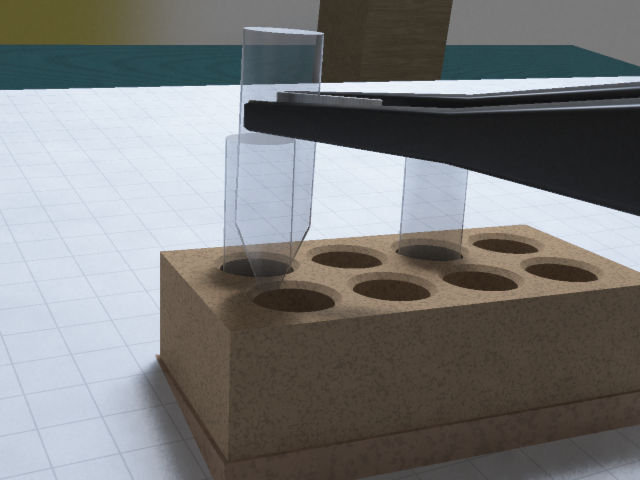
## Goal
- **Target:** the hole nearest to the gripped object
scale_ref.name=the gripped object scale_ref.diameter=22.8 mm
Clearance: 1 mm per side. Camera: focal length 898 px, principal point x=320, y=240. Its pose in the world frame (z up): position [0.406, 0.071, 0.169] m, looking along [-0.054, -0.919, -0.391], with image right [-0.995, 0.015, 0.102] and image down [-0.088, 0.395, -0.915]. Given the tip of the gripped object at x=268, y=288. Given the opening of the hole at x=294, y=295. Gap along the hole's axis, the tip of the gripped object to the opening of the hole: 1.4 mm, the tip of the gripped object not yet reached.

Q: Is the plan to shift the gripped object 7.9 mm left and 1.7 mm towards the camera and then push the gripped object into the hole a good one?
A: Not yet. That move goes the wrong way. Move the gripped object 7.9 mm right and 1.7 mm towards the camera. Then slide it straight in.
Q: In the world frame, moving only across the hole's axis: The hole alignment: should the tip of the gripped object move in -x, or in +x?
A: -x
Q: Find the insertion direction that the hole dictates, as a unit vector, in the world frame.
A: [-0.05, 0.13, -0.99]
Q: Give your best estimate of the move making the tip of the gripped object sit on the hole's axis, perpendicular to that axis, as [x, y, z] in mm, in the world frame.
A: [-7.9, 1.6, 0.6]
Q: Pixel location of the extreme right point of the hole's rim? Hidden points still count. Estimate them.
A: x=335, y=297
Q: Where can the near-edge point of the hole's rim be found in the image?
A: x=294, y=309
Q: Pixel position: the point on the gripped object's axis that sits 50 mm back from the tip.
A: x=278, y=125
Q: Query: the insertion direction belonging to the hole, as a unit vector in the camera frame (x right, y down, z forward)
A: [-0.05, 0.96, 0.27]
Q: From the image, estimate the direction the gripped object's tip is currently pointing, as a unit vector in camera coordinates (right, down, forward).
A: [-0.07, 0.96, 0.28]
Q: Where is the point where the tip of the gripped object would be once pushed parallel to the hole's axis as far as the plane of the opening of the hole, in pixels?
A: x=268, y=292
